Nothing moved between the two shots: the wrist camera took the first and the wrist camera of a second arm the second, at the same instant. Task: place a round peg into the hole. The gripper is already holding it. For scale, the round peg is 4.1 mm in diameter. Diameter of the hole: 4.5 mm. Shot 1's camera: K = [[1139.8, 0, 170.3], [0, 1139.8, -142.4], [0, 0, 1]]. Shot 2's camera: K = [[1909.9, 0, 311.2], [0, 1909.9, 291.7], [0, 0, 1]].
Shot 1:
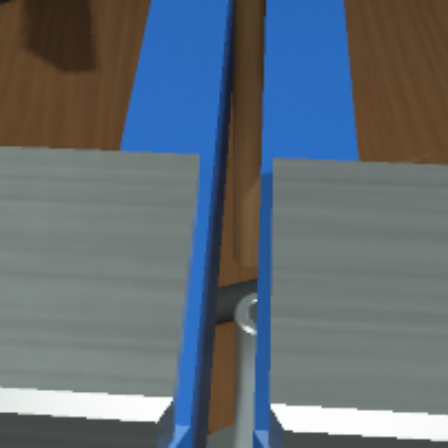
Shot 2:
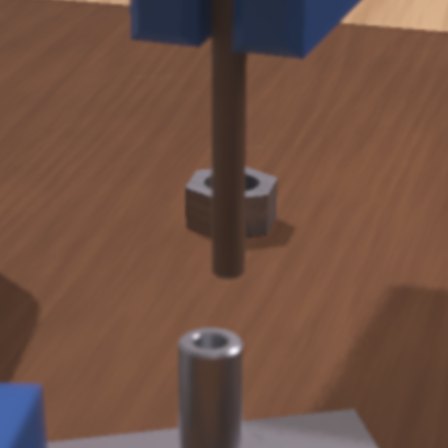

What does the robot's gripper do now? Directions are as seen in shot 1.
Shift the round peg 2 mm right. Then push it straight in.
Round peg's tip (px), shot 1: x=247, y=259
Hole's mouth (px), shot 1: x=263, y=311
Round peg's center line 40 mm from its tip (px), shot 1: x=250, y=8
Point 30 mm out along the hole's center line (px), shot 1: x=266, y=136
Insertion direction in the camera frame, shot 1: [0.02, 0.92, 0.40]
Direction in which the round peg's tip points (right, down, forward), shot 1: [0.02, 0.92, 0.40]
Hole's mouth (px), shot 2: x=210, y=340
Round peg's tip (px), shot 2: x=227, y=274
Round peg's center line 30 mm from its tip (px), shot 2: x=229, y=38
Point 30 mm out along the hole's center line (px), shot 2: x=210, y=112
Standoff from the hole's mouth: 9 mm
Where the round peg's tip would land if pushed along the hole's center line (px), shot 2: x=227, y=343
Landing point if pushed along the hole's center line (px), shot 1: x=247, y=310
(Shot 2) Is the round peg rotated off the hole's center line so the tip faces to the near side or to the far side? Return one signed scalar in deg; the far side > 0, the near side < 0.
0
